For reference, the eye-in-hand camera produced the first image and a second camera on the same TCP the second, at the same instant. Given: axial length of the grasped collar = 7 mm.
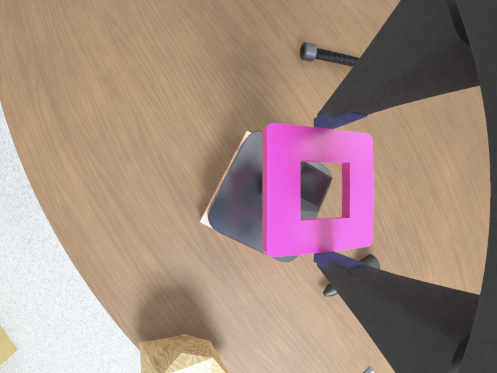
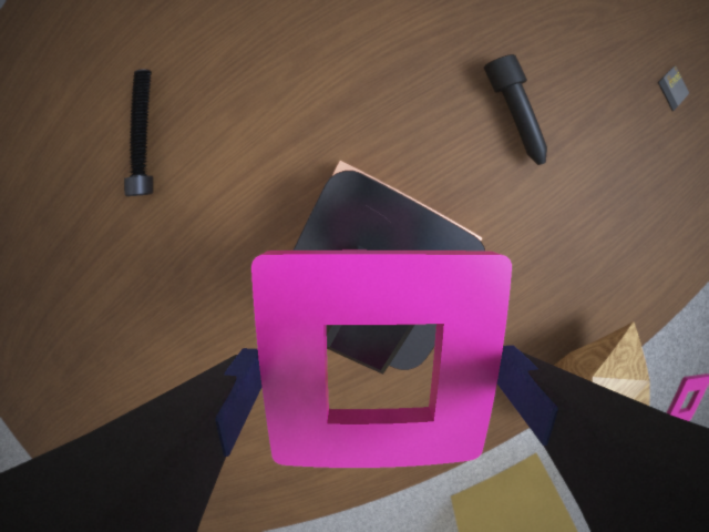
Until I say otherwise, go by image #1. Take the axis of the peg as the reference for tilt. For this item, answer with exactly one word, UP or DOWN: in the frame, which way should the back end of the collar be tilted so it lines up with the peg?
UP
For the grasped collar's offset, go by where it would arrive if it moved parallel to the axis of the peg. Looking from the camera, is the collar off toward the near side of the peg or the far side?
Near side
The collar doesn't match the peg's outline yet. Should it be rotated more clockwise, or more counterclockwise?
It should be rotated more clockwise.
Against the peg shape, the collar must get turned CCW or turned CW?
CW
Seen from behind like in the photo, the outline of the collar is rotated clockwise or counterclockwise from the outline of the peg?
counterclockwise
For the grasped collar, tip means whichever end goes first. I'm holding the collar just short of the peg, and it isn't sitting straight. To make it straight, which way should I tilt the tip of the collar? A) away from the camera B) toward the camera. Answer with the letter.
A
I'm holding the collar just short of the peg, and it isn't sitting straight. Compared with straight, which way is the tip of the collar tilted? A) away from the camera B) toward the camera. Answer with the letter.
B
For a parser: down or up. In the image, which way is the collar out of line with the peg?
down
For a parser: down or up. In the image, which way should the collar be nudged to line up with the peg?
up
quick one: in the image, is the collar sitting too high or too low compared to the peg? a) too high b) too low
b
